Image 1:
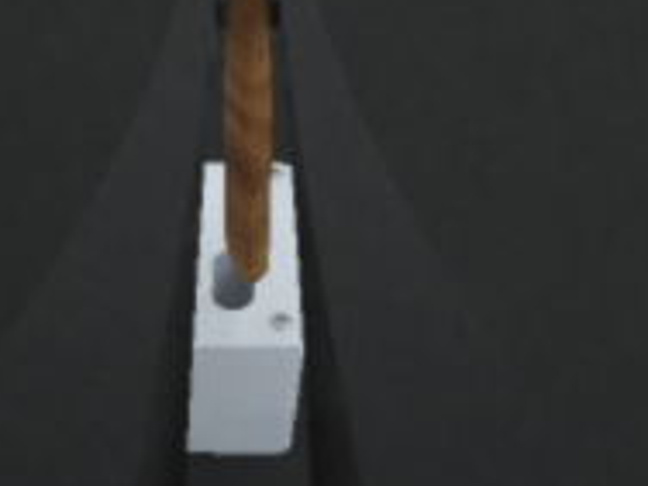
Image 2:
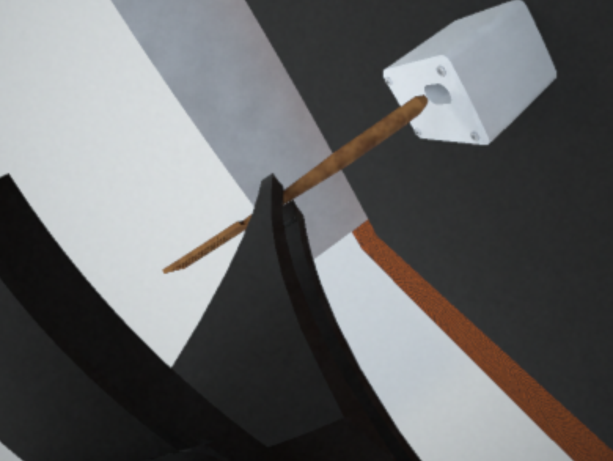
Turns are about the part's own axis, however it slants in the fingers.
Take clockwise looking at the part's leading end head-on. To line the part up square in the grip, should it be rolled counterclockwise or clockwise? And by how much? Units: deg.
counterclockwise, 24°
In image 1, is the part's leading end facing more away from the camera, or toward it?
away
